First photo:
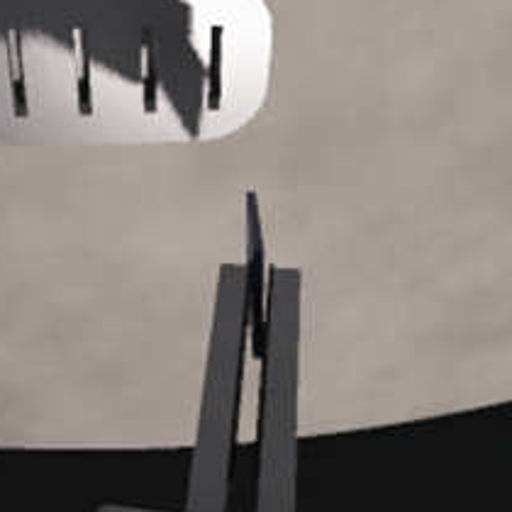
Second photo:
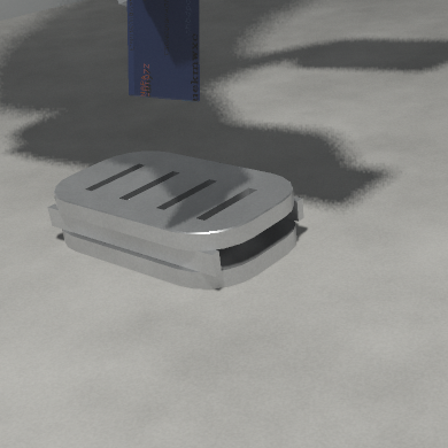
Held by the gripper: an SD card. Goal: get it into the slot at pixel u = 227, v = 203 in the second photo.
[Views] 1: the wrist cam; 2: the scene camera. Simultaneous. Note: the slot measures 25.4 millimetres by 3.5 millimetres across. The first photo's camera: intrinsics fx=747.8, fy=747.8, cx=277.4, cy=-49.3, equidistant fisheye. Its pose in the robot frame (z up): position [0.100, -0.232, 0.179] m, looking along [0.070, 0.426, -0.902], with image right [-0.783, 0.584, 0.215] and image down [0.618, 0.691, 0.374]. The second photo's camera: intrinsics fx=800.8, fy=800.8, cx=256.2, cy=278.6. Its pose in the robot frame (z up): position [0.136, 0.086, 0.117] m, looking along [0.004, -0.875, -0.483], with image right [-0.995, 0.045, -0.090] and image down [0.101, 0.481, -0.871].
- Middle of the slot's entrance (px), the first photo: (215, 69)
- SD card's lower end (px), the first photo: (250, 239)
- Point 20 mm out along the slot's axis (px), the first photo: (227, 113)
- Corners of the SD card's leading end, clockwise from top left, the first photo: (246, 190), (255, 190), (255, 285), (245, 285)
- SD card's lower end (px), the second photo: (165, 98)
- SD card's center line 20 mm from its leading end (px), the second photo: (164, 20)
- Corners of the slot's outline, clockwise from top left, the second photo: (195, 218), (248, 187), (257, 189), (204, 220)
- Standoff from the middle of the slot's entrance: 40 mm
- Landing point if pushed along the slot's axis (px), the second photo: (185, 233)
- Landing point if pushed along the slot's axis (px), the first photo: (223, 138)

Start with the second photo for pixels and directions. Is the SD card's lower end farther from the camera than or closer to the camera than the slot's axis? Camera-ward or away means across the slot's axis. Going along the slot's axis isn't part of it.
Closer

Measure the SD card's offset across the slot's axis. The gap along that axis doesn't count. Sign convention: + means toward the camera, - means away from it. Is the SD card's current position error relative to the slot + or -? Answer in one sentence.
The error is +.

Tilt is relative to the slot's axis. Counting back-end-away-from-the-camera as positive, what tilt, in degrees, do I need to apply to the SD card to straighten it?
-20 degrees

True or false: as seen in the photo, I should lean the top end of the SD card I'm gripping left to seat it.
True

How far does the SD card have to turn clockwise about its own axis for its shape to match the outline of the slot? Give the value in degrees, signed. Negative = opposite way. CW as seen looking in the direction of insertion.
0

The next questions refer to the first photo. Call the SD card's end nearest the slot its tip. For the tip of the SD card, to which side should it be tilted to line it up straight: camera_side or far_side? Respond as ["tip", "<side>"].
["tip", "camera_side"]

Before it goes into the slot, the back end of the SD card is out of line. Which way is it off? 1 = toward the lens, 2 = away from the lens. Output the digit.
1
